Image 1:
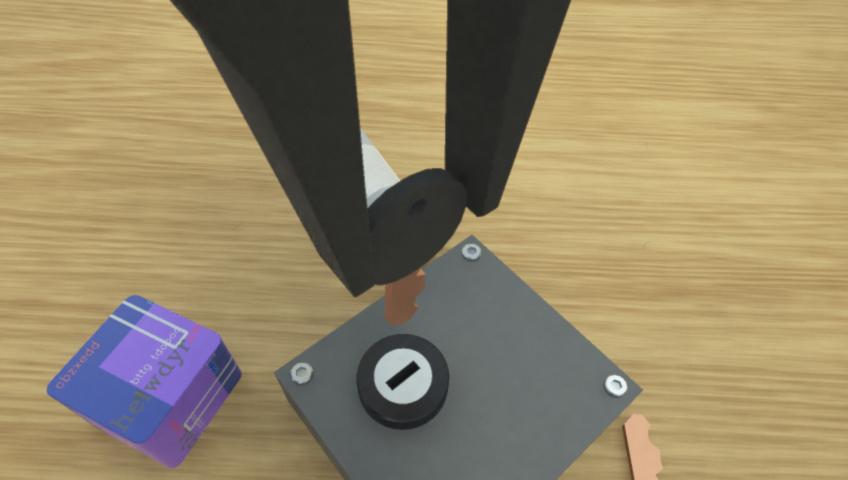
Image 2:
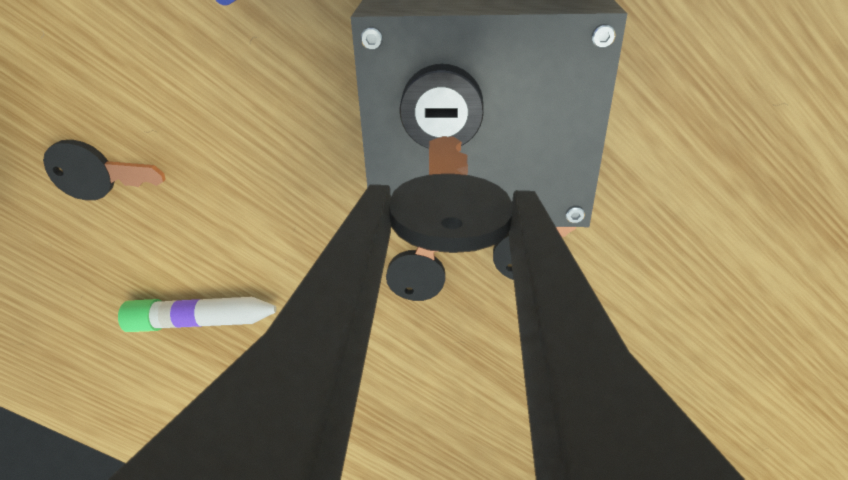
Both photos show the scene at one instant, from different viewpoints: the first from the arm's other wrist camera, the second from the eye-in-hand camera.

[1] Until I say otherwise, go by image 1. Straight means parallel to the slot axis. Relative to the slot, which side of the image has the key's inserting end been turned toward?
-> Left
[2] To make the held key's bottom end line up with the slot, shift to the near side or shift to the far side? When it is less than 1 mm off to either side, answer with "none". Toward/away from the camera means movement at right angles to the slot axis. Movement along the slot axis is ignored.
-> Near side
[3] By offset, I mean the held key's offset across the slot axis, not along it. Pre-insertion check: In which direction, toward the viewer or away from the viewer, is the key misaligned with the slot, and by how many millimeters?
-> Away from the viewer, 3.7 mm
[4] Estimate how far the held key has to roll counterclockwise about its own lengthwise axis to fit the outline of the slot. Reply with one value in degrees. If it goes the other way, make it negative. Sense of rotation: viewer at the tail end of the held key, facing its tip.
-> 2
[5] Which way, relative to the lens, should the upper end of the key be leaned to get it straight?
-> Toward the lens
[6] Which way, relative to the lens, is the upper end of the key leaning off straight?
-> Away from the lens
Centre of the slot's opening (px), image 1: [403, 375]
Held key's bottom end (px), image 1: [403, 317]
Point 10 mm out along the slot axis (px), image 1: [403, 359]
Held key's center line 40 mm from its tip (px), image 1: [412, 199]
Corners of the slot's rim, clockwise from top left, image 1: [384, 382], [413, 360], [420, 368], [392, 391]
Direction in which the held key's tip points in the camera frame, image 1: [-0.06, 0.61, 0.79]
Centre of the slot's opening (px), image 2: [441, 112]
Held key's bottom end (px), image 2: [447, 140]
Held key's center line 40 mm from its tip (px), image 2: [451, 232]
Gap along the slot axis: 24.4 mm
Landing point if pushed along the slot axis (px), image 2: [449, 103]
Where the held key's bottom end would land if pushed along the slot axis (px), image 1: [403, 362]
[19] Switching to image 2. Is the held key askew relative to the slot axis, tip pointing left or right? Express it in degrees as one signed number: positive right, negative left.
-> -3
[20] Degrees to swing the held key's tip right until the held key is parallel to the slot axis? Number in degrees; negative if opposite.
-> 3
